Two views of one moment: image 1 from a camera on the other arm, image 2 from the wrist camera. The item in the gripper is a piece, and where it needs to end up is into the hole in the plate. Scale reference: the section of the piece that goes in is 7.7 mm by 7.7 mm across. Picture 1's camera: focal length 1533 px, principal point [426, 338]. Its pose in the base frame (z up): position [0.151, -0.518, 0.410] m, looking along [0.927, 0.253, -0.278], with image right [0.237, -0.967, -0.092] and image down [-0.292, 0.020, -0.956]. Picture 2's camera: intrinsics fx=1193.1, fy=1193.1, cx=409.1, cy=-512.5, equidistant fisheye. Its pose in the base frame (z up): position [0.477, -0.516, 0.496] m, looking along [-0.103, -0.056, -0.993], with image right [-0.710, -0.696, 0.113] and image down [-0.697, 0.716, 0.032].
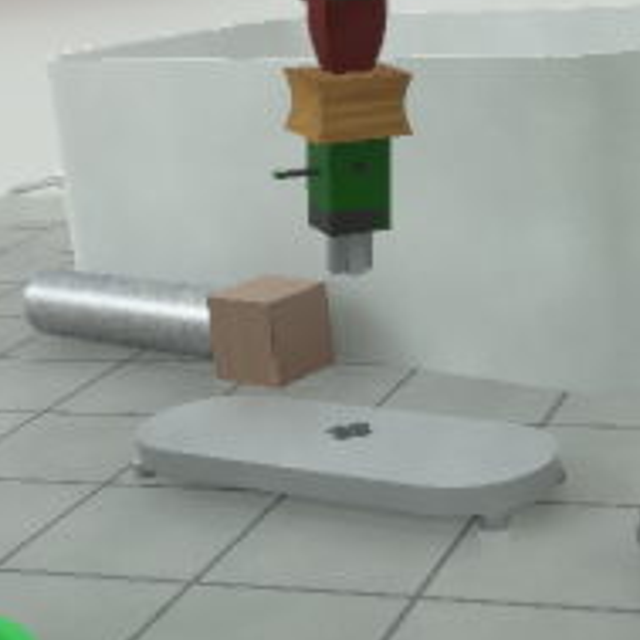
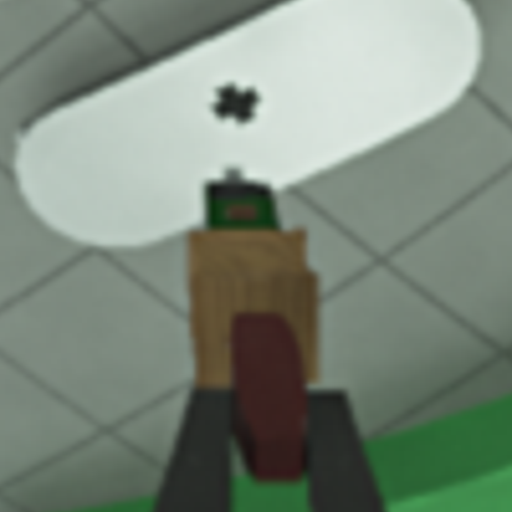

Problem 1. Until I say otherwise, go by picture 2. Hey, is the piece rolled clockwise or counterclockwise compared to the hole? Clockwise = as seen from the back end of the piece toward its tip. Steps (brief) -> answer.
Across its tip, its midline runs from [205, 187] to [258, 186]
Matched to the hole, that would run from [209, 198] to [254, 175]
So it's rolled about 31° clockwise
Answer: clockwise
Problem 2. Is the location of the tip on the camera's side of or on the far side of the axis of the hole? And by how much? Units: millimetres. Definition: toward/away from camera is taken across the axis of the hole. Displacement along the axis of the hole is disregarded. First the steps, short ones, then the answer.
Picture 2: tip at [232, 187], hole at [236, 103]
Picture 1: tip at [349, 269], hole at [350, 431]
Let g be the gap along the axis, d the offset away from picture 2's camera, and s the offset to the right in picture 2
s ≈ -0.2 mm
In picture 2 it looks 12.8 mm out along the axis: 0.52 g + 0.85 d = 12.8
In picture 1 it looks 29.0 mm out along the axis: 0.94 g - 0.12 d - 0.31 s = 29.0
Solving: g = 30.3 mm, d = -3.5 mm
Answer: camera's side, 3.5 mm
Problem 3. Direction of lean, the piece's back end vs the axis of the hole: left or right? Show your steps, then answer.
Tip at [232, 187]
50 mm back along its center line: [269, 407]
If it were straight, that would be at [227, 425]
The difference has a component of 41.8 px right
At about 9.12 px/mm, that's 41.8 / 9.12 = 4.6 mm
Its back end leans asin(4.6 / 50) = 5° that way, so its tip points left
Answer: right
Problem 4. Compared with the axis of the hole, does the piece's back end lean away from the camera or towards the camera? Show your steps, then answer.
Tip at [232, 187]
50 mm back along its center line: [269, 407]
If it were straight, that would be at [227, 425]
The difference has a component of 18.3 px towards the camera
At about 5.69 px/mm, that's 18.3 / 5.69 = 3.2 mm
Its back end leans asin(3.2 / 50) = 4° that way, so its tip points away from the camera
Answer: towards
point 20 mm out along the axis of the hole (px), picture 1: [338, 328]
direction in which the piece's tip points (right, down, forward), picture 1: [-0.01, 0.94, 0.33]
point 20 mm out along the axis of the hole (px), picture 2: [234, 168]
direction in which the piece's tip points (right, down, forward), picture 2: [-0.21, 0.03, 0.98]
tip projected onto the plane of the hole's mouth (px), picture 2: [235, 87]
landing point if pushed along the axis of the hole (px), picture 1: [366, 426]
